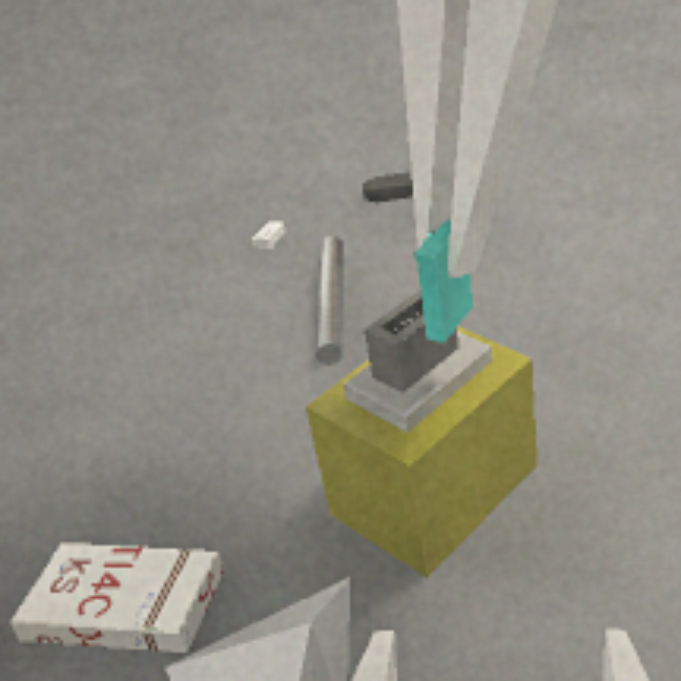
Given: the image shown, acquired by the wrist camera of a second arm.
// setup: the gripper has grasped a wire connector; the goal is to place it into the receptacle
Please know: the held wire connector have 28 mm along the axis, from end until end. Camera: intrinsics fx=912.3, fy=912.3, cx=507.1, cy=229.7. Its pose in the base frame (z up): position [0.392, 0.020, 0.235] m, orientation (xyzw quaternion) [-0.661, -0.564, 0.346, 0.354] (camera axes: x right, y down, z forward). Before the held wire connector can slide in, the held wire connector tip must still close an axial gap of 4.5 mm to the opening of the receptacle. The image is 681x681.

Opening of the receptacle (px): (409, 314)
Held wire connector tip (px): (450, 323)
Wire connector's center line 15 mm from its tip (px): (445, 278)
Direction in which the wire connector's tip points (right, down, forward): [0.06, 0.86, 0.51]
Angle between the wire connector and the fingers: 15°
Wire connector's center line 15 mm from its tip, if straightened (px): (445, 278)
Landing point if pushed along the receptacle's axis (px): (452, 335)
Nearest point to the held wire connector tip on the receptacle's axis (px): (408, 302)

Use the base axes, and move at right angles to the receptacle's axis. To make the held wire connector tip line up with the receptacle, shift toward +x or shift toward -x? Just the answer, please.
-x

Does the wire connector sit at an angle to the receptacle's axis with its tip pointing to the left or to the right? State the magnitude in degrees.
0°

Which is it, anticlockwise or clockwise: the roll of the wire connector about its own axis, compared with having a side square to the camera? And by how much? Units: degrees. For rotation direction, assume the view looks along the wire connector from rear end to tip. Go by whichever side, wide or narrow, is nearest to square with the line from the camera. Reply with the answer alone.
31° clockwise

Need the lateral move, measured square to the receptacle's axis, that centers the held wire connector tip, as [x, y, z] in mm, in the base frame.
[-12.7, -11.7, 0.0]

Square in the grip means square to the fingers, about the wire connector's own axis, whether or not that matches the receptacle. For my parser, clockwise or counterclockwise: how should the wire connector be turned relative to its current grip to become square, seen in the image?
clockwise

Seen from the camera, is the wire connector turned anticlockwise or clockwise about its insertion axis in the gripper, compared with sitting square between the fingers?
Anticlockwise

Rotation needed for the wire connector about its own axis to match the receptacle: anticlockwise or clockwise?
Clockwise

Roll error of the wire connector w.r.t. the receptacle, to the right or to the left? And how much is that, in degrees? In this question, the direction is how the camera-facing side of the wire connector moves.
14° right

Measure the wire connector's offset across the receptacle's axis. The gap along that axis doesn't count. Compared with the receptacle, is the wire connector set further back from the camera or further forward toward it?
Further forward

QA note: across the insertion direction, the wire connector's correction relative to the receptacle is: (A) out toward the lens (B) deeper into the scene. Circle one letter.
B

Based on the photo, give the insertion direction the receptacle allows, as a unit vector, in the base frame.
[0.00, 0.00, -1.00]
